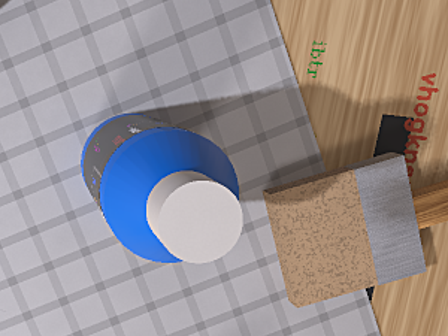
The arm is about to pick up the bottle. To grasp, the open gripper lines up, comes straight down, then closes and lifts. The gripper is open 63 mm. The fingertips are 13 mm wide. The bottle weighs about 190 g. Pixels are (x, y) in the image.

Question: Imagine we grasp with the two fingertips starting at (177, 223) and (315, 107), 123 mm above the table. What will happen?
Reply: A finger hits the bottle on the way in.
